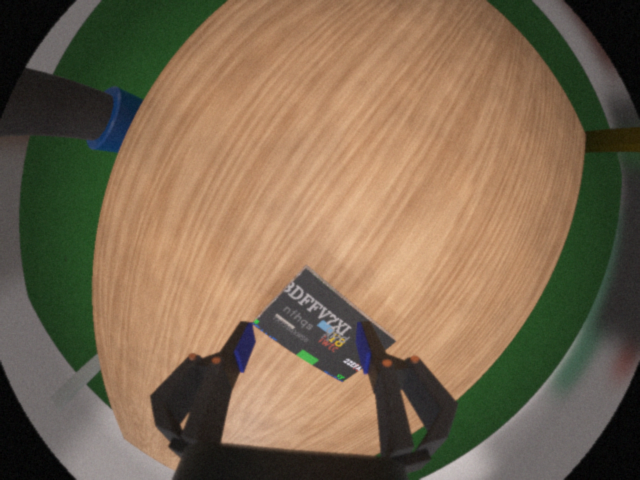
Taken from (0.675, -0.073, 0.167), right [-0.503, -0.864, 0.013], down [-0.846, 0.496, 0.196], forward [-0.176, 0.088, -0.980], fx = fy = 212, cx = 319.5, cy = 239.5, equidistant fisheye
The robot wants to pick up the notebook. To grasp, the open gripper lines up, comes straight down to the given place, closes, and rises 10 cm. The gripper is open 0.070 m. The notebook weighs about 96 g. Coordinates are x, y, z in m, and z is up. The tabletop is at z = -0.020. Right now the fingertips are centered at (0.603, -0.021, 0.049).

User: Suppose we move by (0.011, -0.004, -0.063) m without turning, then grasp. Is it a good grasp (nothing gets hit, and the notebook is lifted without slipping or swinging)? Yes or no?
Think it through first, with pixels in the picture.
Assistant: Open fingertips: (268, 282) and (343, 281)
Their height above the table: 0.005 m
Way in: clear.
The fingers overlap it by 0.006 m from their tips.
They meet a corner or a slope.
That's too steep for friction to hold.
Answer: No

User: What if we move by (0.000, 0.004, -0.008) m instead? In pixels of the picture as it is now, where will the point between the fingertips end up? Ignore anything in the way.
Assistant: (300, 329)

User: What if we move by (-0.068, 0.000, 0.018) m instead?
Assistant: (351, 402)

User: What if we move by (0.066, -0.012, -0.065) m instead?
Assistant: (280, 227)

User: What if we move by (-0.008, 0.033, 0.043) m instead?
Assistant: (262, 402)
